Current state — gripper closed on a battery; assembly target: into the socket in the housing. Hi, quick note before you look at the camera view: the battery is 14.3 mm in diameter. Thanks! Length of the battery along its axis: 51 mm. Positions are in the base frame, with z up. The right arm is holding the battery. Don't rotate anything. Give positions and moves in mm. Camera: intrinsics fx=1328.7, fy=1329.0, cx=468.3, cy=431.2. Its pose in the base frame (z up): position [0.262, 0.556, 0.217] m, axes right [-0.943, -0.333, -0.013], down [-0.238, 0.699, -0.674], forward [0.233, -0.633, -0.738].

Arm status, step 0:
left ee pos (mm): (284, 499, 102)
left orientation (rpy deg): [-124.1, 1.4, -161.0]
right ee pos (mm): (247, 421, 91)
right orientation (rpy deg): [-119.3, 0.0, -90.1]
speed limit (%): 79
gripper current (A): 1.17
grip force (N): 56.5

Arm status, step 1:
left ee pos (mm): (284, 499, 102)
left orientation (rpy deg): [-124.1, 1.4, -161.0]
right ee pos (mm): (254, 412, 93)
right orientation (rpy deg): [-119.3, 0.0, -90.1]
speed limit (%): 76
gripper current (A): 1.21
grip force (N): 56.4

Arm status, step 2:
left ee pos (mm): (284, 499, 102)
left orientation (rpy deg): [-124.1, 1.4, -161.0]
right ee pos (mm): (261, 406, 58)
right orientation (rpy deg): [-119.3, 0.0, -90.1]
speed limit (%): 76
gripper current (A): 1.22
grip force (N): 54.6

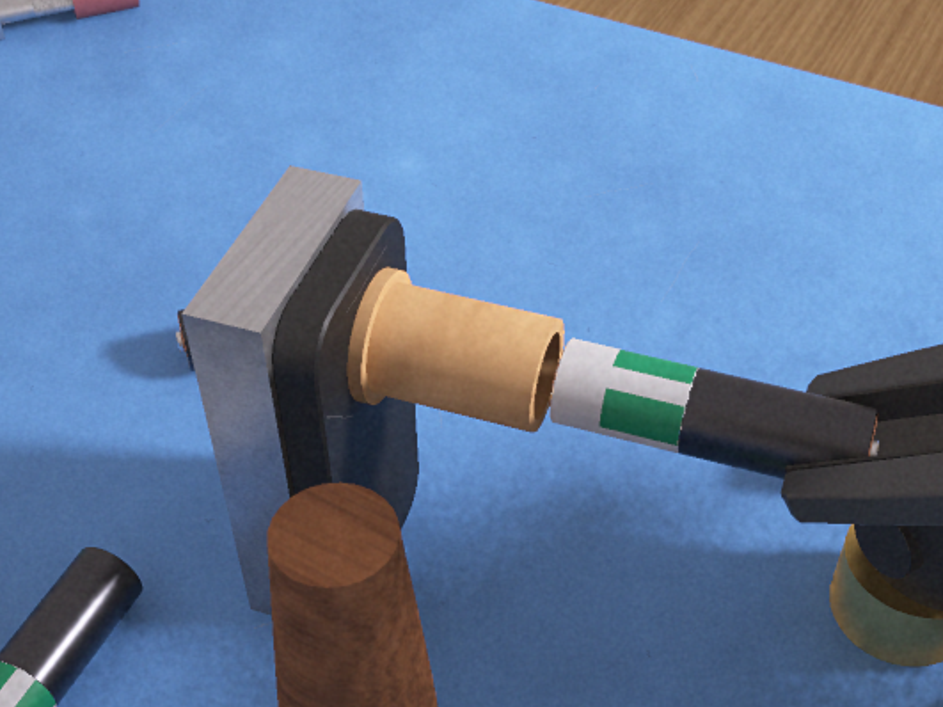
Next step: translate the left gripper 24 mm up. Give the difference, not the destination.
(0, 0, 24)
